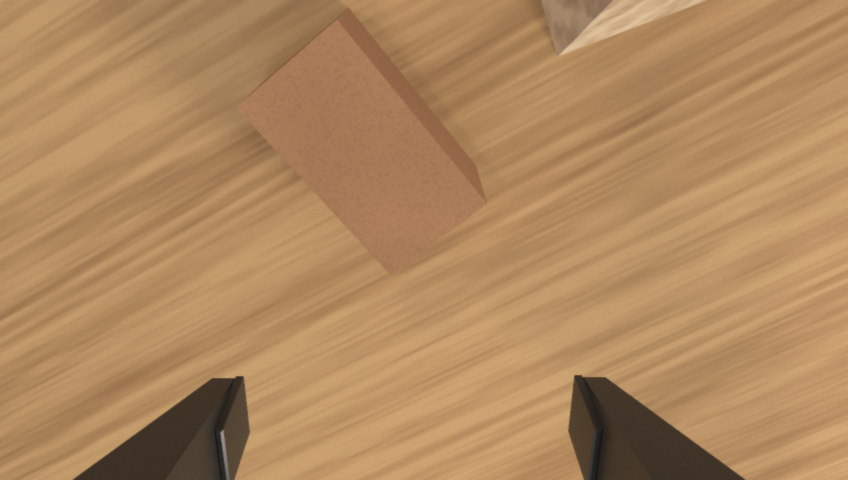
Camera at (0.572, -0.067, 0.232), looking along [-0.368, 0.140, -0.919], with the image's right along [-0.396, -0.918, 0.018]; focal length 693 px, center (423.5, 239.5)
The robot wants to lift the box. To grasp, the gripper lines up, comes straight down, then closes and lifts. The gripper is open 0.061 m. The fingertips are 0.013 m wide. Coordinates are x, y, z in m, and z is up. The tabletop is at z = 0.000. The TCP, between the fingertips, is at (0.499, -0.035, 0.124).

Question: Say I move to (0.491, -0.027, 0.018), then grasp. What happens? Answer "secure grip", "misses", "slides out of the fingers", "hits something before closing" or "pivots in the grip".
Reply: slides out of the fingers

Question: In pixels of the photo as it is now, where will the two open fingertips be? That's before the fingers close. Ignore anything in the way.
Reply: (306, 237) and (488, 237)

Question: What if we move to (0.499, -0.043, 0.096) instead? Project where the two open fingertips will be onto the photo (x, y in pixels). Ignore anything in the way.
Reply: (305, 314) and (576, 314)

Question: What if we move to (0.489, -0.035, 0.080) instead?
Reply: (306, 327) and (546, 327)

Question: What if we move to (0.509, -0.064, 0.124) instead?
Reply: (366, 308) and (708, 307)

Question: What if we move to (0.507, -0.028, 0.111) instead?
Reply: (210, 350) and (511, 349)

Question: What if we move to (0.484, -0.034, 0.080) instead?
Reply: (310, 344) and (548, 343)

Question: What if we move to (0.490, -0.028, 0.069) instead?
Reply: (286, 313) and (513, 312)

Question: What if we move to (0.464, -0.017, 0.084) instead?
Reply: (285, 435) and (515, 434)
